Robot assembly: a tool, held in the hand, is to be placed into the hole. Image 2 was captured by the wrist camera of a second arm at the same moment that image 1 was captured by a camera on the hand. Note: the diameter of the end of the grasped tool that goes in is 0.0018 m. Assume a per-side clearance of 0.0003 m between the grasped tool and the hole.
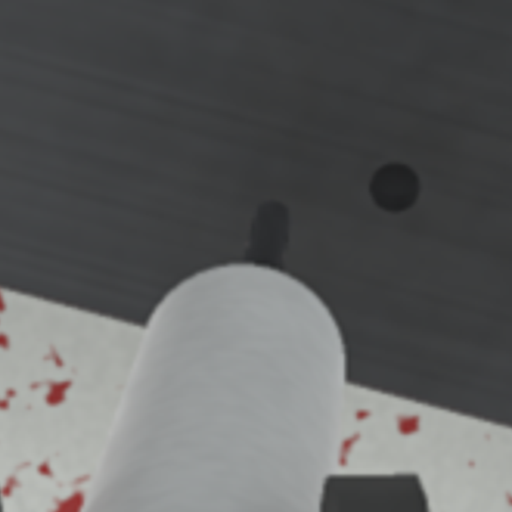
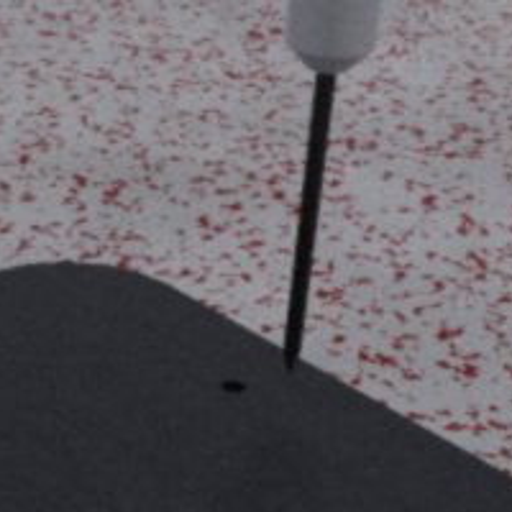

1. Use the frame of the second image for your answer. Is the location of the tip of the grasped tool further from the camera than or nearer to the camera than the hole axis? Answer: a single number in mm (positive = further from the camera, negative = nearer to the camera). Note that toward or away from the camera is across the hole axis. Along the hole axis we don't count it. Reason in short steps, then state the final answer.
Tip at (288, 374), hole at (233, 386)
Gap along the axis ≈ 3.3 mm
Pushed straight in, it lands at (285, 403)
Its miss has a component of 11.3 px nearer to the camera
Scale that way ≈ 4.95 px/mm
Offset = 11.3 / 4.95 = 2.3 mm
Answer: -2.3
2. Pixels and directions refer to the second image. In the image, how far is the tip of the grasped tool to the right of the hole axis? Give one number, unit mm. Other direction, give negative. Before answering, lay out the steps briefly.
Tip at (288, 374), hole at (233, 386)
Gap along the axis ≈ 3.3 mm
Pushed straight in, it lands at (285, 403)
Its miss has a component of 53.5 px to the right
Scale that way ≈ 9.82 px/mm
Offset = 53.5 / 9.82 = 5.4 mm
Answer: 5.4
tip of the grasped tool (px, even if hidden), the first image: (274, 208)
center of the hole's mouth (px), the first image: (394, 187)
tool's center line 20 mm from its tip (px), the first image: (256, 296)
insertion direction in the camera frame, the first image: [0.06, -0.23, 0.97]
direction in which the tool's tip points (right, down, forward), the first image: [0.06, -0.23, 0.97]
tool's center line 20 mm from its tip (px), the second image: (313, 180)
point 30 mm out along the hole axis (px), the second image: (262, 92)
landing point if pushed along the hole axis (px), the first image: (277, 196)
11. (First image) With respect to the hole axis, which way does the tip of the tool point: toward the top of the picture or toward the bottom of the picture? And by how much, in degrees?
0°
